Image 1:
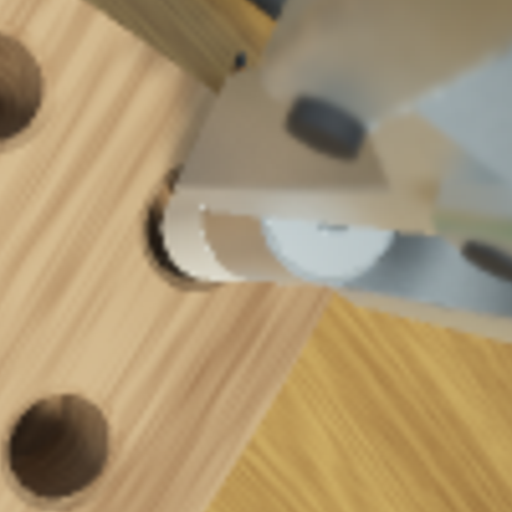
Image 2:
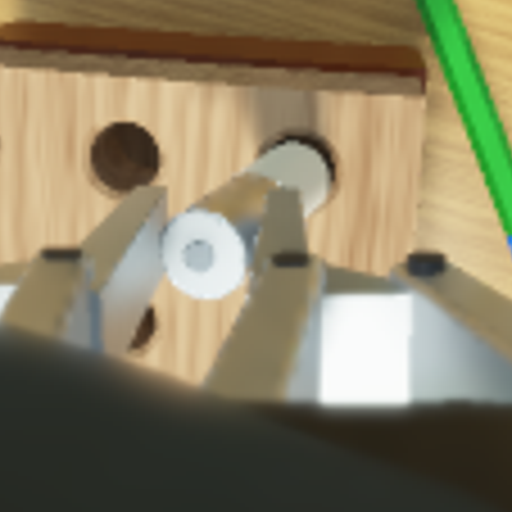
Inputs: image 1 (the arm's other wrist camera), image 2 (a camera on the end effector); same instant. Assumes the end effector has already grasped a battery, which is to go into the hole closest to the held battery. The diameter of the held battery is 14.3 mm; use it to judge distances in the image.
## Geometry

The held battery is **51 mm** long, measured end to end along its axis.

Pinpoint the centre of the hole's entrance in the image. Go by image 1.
[199, 226]
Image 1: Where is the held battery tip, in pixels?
[212, 227]
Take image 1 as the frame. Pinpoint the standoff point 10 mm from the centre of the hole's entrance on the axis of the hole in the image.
[229, 229]
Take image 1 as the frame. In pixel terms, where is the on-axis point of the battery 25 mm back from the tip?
[261, 219]
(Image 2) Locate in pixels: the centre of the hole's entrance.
[297, 173]
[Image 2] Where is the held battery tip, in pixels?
[294, 178]
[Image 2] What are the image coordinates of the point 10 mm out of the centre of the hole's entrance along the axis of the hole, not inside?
[293, 184]
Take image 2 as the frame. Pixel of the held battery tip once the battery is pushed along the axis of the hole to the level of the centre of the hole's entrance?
[296, 173]
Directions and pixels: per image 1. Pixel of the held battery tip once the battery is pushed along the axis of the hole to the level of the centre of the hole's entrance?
[198, 225]
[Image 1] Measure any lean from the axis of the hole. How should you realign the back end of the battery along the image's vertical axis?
Tilt it down
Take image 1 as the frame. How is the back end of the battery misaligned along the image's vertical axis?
Tilted up
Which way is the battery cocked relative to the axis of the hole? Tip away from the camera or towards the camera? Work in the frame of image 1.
Away
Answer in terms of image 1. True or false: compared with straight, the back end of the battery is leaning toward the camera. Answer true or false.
true
